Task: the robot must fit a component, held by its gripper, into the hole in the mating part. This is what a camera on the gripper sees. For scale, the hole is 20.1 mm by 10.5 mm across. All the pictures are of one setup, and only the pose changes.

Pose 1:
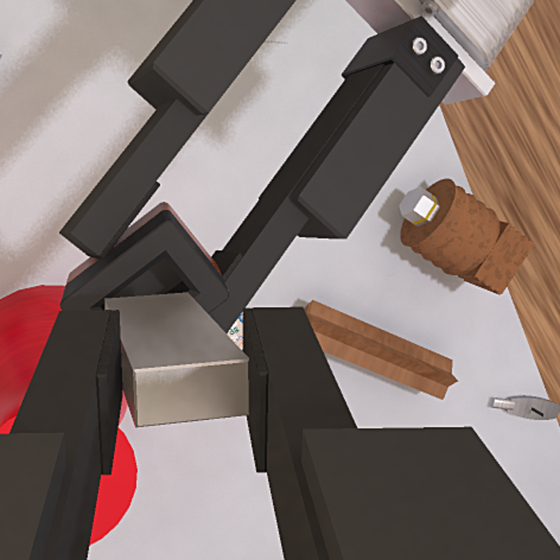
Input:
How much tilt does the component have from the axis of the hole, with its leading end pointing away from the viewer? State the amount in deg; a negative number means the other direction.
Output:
5

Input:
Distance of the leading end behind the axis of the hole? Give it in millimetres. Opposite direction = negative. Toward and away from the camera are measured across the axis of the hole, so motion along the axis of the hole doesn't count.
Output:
0.0
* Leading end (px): [147, 315]
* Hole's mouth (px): [145, 300]

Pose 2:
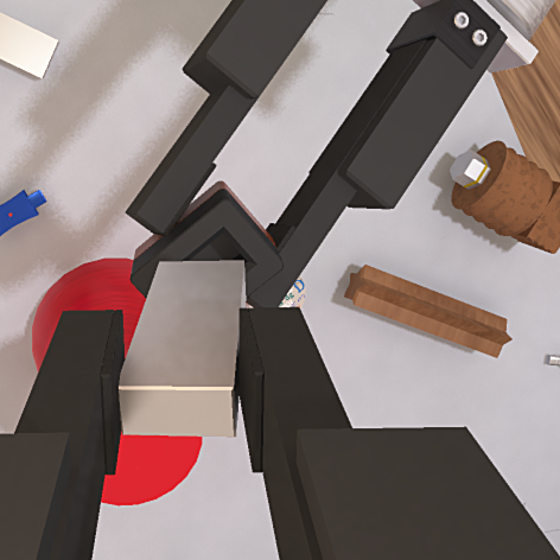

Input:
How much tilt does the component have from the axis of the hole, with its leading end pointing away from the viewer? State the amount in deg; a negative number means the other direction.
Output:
-5

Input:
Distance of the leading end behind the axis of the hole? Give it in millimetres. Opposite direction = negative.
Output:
-8.2
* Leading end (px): [202, 279]
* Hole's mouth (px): [206, 272]

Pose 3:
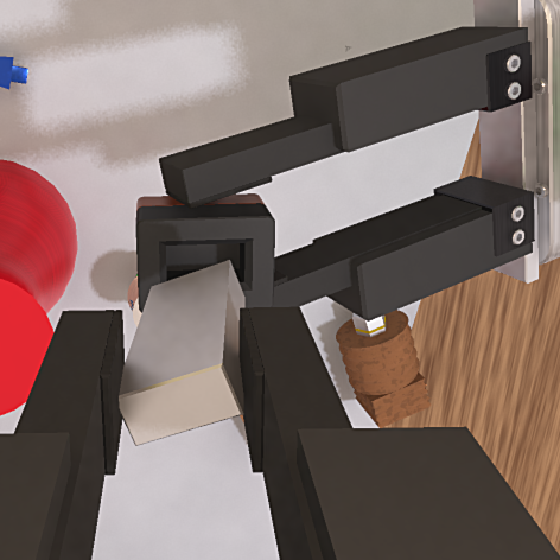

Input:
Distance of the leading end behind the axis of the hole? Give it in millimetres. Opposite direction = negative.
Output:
-0.7
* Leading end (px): [198, 291]
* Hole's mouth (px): [206, 266]

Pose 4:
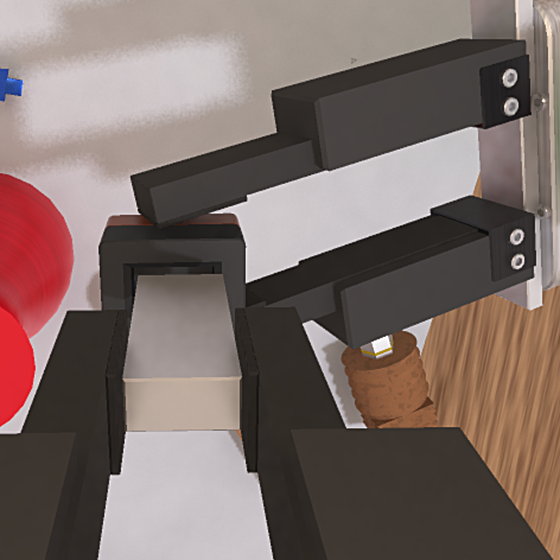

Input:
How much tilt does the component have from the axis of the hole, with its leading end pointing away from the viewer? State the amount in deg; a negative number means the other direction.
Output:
0

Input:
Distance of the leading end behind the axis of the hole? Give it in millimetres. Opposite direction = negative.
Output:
-1.6
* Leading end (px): [180, 294]
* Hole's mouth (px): [172, 290]

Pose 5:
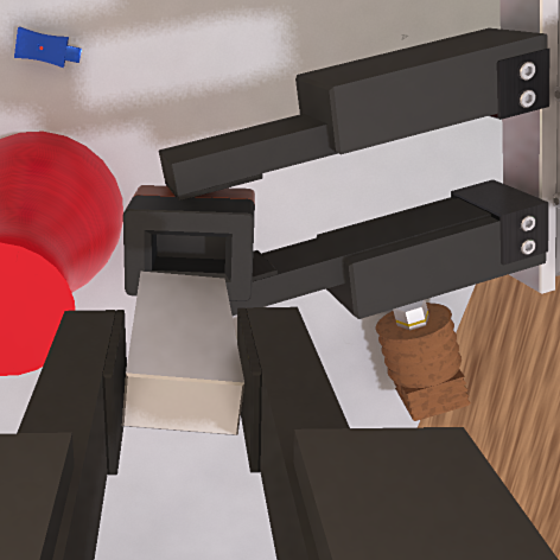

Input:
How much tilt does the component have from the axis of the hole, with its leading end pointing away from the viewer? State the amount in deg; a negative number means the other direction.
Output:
5

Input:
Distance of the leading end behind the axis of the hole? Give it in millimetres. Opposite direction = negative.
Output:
-2.1
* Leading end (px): [180, 294]
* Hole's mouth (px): [187, 256]

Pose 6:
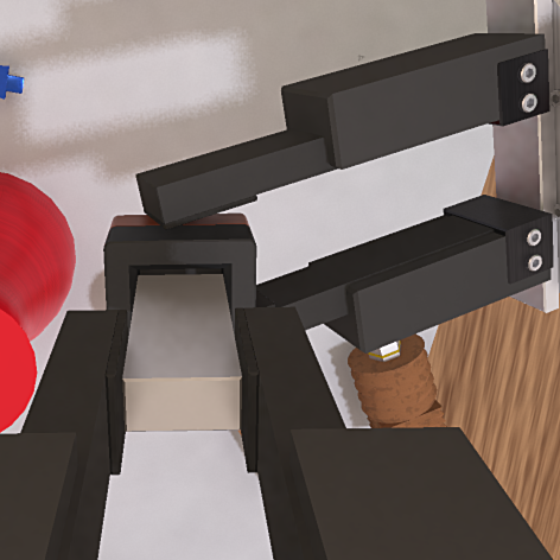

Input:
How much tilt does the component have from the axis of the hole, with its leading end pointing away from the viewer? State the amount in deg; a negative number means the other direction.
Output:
0

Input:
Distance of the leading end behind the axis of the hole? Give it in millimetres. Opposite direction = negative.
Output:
0.0
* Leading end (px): [180, 294]
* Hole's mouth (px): [180, 293]

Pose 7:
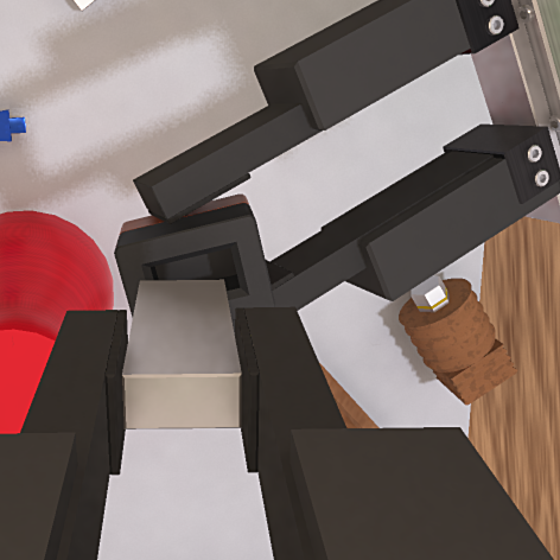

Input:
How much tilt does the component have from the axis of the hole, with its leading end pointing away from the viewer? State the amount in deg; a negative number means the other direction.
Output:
2

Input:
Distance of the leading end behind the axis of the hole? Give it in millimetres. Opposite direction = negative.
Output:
1.7
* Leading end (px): [182, 299]
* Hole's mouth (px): [195, 280]

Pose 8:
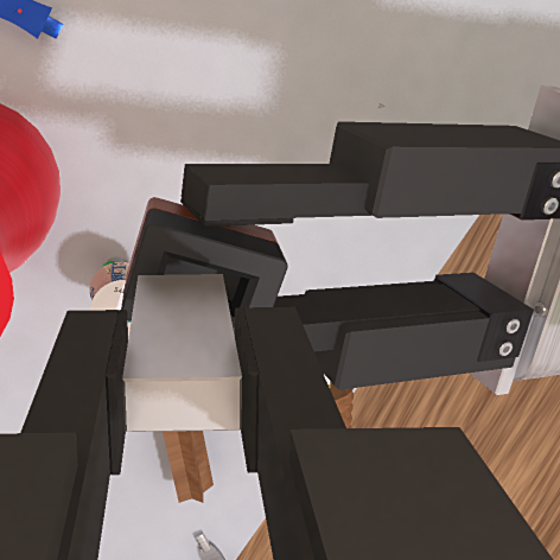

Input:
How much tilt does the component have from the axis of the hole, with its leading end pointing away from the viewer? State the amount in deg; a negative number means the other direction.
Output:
2

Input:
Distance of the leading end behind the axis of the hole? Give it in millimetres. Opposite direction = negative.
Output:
-1.6
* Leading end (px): [180, 294]
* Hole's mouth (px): [203, 290]
